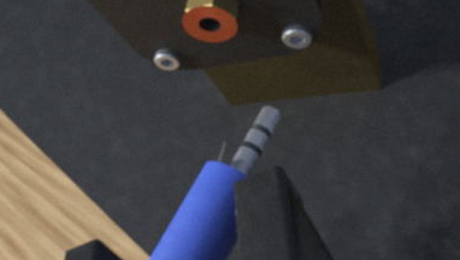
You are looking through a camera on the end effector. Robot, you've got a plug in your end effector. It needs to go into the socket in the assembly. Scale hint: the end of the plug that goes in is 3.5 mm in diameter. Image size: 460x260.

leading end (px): (273, 110)
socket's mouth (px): (209, 24)
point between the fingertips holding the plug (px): (176, 226)
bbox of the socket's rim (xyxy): [198, 17, 220, 31]
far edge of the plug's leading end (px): (272, 113)
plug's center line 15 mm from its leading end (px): (230, 185)
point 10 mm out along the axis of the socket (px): (201, 72)
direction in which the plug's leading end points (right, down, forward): [0.49, -0.85, 0.19]
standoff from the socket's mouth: 11.0 mm
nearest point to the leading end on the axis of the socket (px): (200, 77)
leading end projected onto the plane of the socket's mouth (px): (278, 58)
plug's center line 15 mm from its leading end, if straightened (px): (264, 193)
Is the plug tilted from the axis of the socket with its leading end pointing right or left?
right
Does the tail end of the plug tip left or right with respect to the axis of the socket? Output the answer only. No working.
left
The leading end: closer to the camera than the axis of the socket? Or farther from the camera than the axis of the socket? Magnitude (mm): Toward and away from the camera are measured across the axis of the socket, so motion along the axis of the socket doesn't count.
6.7 mm farther
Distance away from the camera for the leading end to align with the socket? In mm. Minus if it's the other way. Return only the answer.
-6.7
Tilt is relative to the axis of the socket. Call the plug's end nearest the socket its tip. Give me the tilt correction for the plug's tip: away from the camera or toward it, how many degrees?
Away from the camera, 5°
